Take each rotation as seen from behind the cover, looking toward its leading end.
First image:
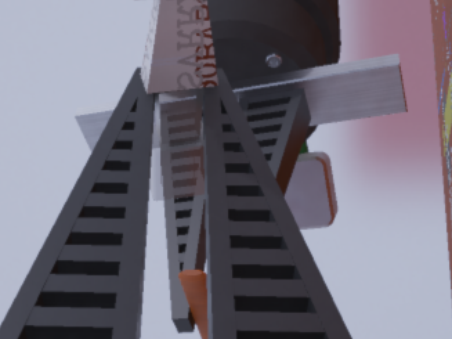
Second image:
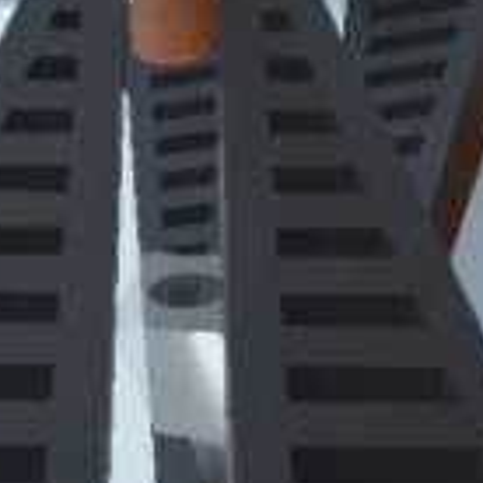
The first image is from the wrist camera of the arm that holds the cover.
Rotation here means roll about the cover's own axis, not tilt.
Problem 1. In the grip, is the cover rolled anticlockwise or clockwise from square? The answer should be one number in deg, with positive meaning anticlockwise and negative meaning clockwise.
13

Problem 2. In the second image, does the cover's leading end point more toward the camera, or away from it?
Toward

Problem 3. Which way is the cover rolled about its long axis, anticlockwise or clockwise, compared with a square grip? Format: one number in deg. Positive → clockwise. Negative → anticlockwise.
-13
